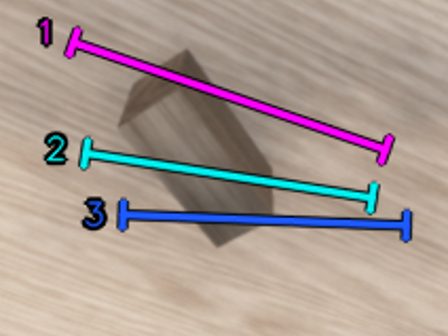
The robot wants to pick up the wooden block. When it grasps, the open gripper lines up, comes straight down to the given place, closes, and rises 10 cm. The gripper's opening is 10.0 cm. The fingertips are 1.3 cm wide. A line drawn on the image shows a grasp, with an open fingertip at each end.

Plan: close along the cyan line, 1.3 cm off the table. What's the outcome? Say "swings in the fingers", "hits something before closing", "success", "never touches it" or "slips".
success
